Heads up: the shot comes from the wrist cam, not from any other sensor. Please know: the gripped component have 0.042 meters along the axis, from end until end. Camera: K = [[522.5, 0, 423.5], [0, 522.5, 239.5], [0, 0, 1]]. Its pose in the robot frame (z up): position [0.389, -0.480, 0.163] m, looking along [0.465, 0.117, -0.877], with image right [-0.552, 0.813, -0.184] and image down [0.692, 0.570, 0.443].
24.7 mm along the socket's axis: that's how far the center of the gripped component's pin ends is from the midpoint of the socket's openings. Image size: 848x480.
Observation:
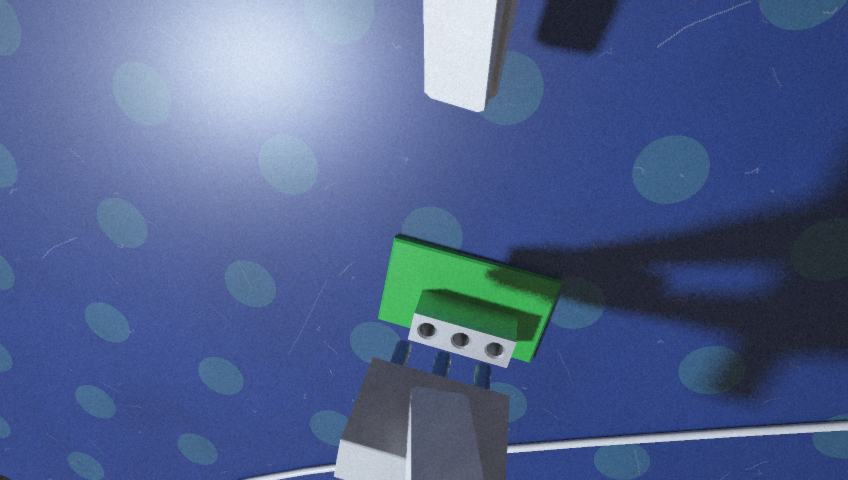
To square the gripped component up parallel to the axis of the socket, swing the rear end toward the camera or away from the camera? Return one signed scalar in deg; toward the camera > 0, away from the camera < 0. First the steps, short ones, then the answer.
Leading end at [443, 357]
10 mm back along its center line: [438, 381]
If it were straight, that would be at [437, 381]
The difference has a component of 0.7 px away from the camera
At about 2.77 px/mm, that's 0.7 / 2.77 = 0.3 mm
Its rear end leans asin(0.3 / 10) = 2° that way, so its leading end points toward the camera
Final answer: 2
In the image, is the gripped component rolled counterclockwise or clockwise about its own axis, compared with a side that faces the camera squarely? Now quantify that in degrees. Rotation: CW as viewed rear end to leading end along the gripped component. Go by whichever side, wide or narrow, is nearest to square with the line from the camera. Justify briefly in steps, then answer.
Across its leading end, its midline runs from [396, 344] to [490, 370]
Square to the camera, that would run from [396, 346] to [491, 368]
So it's rolled about 3° clockwise
Final answer: clockwise, 3°
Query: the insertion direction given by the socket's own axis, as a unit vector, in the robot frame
[0.00, 0.00, -1.00]
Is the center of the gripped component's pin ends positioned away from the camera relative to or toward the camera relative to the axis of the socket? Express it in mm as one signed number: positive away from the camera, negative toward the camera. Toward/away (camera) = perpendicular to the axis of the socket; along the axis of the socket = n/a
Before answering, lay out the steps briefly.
Leading end at [443, 357], socket at [460, 340]
Gap along the axis ≈ 24.7 mm
Pushed straight in, it lands at [454, 310]
Its miss has a component of 28.5 px toward the camera
Scale that way ≈ 2.41 px/mm
Offset = 28.5 / 2.41 = 11.8 mm
Final answer: -11.8
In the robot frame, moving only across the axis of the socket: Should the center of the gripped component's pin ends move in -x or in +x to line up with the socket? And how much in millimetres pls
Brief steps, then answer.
Move right ≈ 4.3 mm, along [-0.44, 0.90, 0.00]
Move away from the camera ≈ 11.9 mm, along [0.90, 0.44, 0.00]
x: 4.3 × -0.44 + 11.9 × 0.9 = 8.8 mm
Final answer: +x, 8.8 mm
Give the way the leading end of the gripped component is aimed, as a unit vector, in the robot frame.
[-0.02, -0.02, -1.00]
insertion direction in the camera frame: [0.18, -0.44, 0.88]
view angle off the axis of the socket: 38°
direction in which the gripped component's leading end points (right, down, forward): [0.18, -0.47, 0.87]
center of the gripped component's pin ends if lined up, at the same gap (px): [450, 391]
